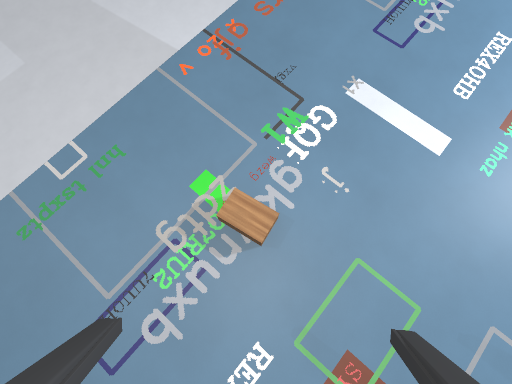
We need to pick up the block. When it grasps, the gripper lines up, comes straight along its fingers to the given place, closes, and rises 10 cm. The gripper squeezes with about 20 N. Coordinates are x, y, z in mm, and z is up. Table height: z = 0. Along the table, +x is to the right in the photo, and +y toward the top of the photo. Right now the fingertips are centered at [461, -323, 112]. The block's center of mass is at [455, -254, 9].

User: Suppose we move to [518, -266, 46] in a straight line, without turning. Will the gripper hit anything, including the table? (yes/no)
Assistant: no
